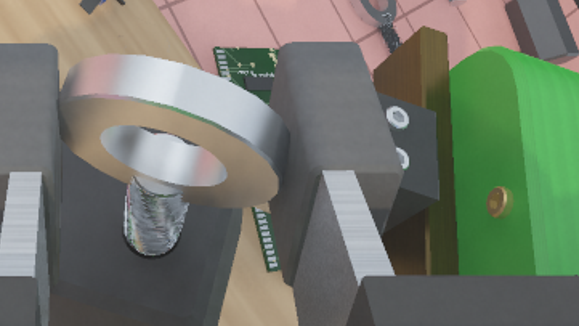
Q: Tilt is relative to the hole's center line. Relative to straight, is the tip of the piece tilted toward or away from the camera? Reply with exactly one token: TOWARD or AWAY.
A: AWAY
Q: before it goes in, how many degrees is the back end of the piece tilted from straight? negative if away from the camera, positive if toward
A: +10°
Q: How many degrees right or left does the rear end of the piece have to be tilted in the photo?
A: 4° left.
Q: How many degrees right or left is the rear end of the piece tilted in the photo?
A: 4° right.
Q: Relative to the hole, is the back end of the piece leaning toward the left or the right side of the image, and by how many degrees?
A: Toward the right side, 4 degrees
